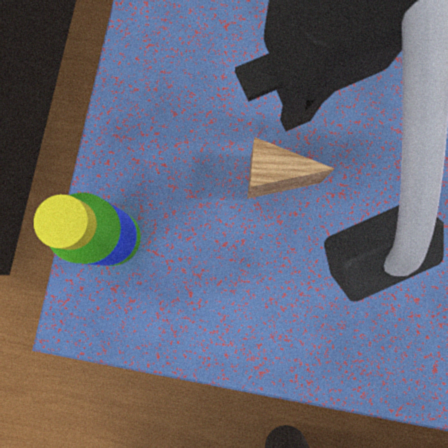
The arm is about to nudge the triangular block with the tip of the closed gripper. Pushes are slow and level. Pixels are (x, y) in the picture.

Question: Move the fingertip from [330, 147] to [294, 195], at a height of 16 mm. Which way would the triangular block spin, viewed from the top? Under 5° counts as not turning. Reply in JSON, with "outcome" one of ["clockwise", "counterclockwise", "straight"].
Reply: {"outcome": "clockwise"}
